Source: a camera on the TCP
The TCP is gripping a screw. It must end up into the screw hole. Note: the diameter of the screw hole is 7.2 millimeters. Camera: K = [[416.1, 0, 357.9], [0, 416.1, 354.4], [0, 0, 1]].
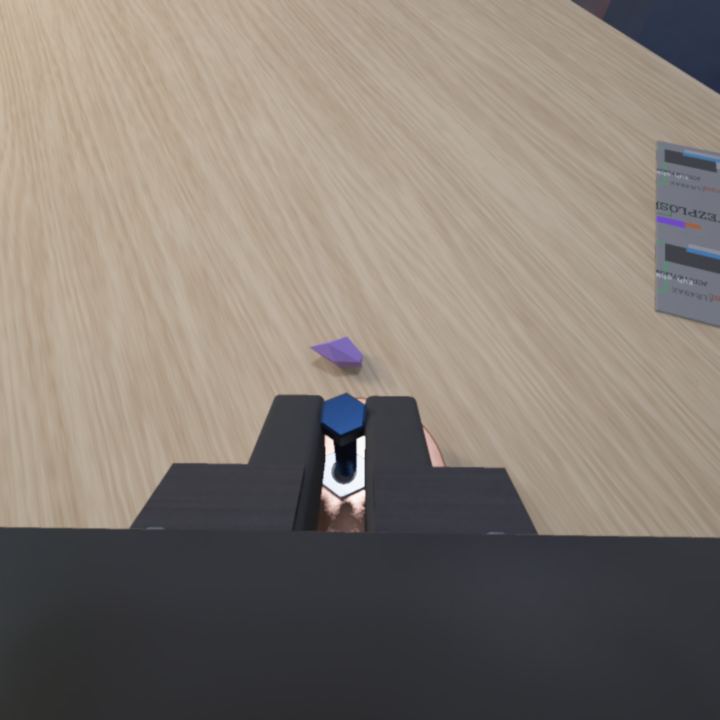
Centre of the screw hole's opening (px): (344, 471)
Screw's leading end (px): (346, 466)
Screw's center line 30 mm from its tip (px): (343, 420)
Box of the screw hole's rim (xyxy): [333, 460, 354, 482]
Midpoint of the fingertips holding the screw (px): (345, 428)
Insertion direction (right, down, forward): [-0.01, 0.48, 0.88]
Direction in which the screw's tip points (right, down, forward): [0.00, 0.56, 0.83]

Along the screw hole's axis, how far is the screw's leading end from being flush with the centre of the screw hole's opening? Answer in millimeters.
Unclear from nearly end-on: about 22 to 37 mm. A side view would help.
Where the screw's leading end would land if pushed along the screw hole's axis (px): (348, 484)
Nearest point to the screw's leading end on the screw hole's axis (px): (341, 450)
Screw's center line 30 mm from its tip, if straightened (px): (344, 432)

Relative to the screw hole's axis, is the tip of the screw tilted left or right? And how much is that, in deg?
0°

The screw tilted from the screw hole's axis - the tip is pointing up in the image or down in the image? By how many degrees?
Down, 5°

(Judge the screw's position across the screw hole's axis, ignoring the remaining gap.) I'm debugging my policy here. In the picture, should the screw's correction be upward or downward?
Upward

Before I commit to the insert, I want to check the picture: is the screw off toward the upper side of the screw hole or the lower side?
It's off toward the lower side in the picture.

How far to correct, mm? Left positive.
1.4 mm
